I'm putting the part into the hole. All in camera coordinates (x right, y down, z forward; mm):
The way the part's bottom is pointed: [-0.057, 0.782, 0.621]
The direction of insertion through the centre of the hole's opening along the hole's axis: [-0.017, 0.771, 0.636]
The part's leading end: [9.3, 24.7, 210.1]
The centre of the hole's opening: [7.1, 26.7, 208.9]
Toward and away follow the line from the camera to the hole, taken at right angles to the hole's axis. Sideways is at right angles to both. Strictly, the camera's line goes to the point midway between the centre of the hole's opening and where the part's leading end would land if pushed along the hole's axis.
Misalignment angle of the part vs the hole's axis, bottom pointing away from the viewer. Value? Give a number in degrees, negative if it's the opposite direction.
-1
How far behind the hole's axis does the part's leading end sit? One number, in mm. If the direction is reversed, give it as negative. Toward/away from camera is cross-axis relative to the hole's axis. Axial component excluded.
2.3
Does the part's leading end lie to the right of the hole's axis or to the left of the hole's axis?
right
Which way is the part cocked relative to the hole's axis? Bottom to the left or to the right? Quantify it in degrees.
2 degrees left
